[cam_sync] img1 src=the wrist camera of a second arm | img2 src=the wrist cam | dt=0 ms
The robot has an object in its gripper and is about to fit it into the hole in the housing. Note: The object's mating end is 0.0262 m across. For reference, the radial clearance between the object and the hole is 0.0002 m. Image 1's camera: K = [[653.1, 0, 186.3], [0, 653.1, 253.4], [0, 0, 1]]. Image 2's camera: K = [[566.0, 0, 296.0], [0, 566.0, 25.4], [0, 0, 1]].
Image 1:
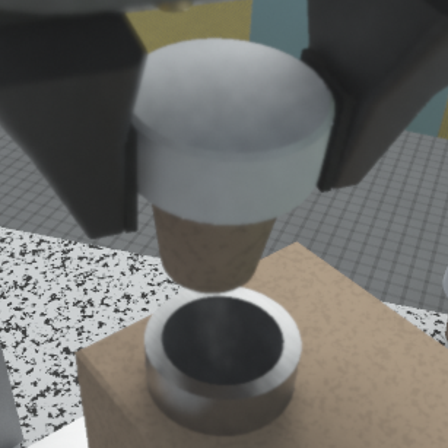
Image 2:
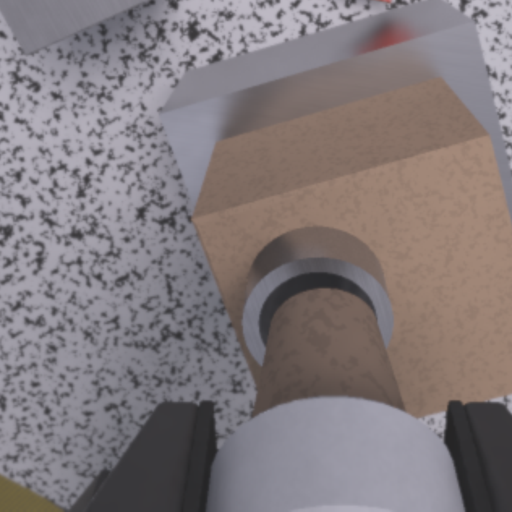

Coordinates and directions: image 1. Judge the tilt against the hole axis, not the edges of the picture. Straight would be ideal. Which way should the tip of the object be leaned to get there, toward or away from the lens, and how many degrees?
Toward the lens, 7°
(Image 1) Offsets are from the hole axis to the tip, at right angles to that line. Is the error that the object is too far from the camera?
Yes
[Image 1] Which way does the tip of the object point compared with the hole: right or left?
Left
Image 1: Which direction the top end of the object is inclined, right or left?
It is inclined to the right.
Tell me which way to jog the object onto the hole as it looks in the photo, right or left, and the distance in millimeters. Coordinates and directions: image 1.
Right, 4 millimeters
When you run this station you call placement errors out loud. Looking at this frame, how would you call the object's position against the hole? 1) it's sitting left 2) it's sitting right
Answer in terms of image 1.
1
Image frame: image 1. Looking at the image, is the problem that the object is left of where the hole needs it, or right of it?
It's left of it.
